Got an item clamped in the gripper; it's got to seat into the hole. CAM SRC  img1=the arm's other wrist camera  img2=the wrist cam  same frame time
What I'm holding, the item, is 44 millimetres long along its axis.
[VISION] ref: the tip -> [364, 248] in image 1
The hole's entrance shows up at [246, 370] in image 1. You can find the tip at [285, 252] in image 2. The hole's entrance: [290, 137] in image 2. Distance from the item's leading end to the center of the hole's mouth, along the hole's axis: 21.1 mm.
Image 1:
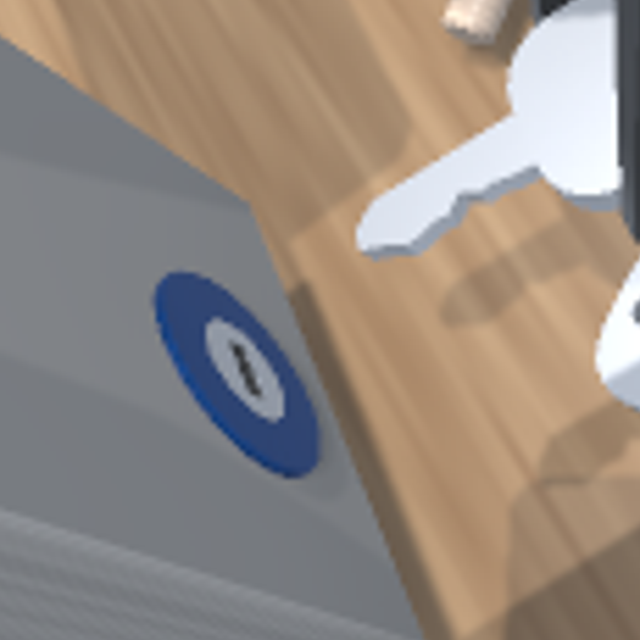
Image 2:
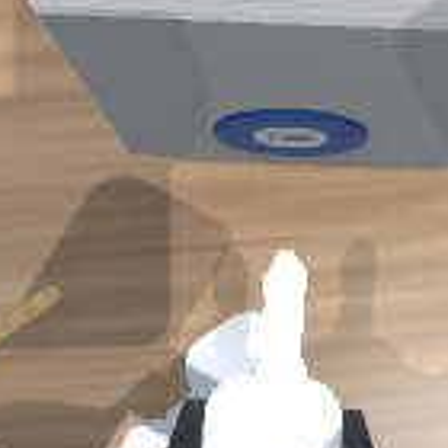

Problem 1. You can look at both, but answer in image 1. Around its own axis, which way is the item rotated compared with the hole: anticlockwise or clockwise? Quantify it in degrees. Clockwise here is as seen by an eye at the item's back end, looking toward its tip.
Hard to tell from this view: probably between 17° clockwise and 12° anticlockwise. I'd look again from closer, or from another side.
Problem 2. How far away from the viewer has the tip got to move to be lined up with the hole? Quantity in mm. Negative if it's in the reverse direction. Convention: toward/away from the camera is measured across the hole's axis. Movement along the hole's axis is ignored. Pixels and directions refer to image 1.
+5.4
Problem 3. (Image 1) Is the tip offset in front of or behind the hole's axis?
In front
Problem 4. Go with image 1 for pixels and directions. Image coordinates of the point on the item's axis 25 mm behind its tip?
[566, 123]
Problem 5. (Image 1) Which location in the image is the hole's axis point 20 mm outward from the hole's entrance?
[386, 272]
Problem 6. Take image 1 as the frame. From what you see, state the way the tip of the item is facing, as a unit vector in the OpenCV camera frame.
[-0.84, 0.47, 0.26]
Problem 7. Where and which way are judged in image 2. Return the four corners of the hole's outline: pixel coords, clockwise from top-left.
[269, 134], [312, 136], [312, 140], [269, 139]
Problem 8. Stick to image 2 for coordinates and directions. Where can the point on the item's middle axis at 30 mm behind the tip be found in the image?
[272, 428]
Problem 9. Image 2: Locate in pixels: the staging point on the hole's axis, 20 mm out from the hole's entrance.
[288, 251]
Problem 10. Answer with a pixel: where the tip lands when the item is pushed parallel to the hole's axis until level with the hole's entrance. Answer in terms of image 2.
[288, 127]
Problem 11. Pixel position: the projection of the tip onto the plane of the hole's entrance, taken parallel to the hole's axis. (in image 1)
[212, 355]
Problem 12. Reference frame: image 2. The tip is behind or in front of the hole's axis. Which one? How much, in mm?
In front, 6.4 mm
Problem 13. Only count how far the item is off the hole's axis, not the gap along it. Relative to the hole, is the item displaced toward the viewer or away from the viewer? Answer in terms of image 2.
Toward the viewer
